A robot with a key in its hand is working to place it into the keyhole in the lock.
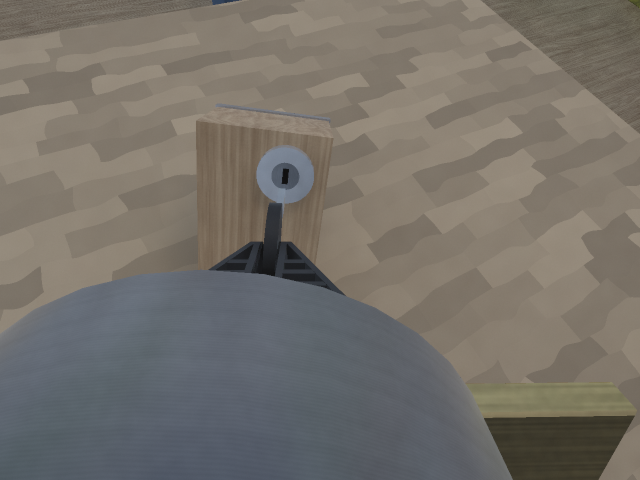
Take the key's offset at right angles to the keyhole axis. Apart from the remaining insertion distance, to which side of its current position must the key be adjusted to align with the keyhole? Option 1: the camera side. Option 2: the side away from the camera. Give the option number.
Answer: 2
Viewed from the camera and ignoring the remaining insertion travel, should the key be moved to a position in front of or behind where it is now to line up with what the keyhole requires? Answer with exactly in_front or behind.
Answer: behind
